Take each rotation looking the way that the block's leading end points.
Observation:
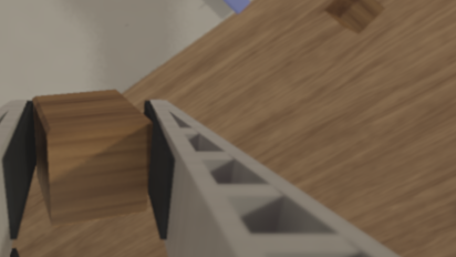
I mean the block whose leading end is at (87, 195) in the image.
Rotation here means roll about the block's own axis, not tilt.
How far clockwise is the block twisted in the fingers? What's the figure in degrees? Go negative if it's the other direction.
-15
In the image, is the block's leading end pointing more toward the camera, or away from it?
away
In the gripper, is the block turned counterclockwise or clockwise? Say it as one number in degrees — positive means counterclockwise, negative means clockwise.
15
